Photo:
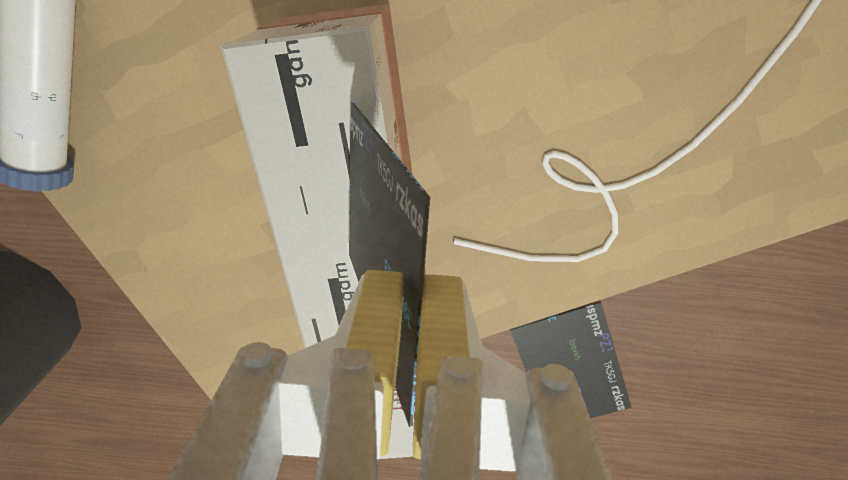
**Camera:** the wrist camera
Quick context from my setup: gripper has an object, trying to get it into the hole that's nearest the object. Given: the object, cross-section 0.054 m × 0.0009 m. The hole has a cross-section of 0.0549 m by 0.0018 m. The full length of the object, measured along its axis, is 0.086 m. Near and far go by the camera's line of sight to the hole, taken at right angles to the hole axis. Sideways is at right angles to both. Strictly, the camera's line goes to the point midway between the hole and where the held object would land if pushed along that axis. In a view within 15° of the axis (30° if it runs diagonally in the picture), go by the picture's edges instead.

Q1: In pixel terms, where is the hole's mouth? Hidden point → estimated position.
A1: x=355, y=200
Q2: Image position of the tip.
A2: x=351, y=183
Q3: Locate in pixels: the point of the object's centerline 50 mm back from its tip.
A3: x=381, y=247
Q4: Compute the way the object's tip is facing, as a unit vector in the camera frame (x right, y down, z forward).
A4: [-0.27, -0.43, 0.86]
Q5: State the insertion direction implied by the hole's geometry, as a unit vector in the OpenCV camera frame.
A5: [0.02, -0.47, 0.88]
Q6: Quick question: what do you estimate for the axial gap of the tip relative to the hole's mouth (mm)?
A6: 3.4 mm
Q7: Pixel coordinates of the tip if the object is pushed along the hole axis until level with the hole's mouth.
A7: x=352, y=179
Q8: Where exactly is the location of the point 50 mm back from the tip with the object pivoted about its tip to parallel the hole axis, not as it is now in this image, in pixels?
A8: x=325, y=255
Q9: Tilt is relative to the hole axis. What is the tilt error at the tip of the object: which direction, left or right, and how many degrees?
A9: Left, 14.9°
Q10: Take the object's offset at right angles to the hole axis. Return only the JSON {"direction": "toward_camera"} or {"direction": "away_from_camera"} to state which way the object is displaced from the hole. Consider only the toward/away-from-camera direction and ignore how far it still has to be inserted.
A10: {"direction": "toward_camera"}
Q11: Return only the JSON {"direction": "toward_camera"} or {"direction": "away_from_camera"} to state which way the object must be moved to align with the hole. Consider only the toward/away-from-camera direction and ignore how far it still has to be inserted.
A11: {"direction": "away_from_camera"}
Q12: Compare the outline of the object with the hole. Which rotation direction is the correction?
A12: Counterclockwise
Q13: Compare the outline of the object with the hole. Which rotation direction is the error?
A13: Clockwise
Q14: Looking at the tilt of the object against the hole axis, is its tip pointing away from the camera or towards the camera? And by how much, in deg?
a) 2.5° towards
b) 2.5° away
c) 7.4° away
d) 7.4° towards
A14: c
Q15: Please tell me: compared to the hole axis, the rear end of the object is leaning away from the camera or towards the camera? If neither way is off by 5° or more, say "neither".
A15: towards
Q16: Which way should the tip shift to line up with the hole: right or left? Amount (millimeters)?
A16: right, 3.4 mm
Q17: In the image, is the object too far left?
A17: Yes
